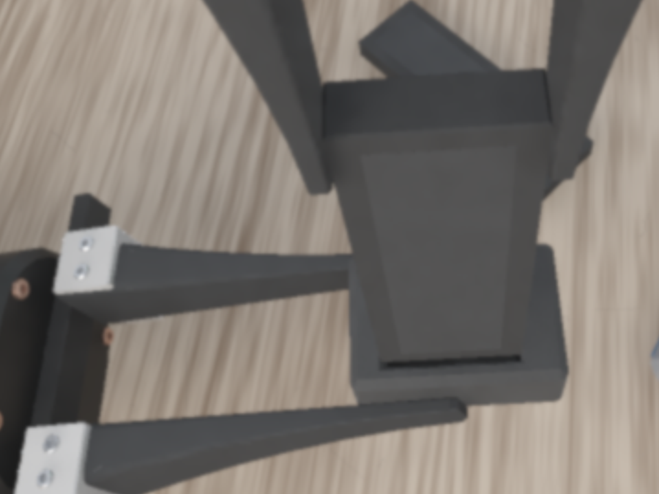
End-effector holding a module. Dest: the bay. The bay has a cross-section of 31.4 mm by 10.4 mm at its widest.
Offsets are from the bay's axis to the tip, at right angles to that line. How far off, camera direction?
2.5 mm too close to the camera.

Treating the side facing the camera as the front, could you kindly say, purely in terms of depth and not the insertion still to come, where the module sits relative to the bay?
In front of it
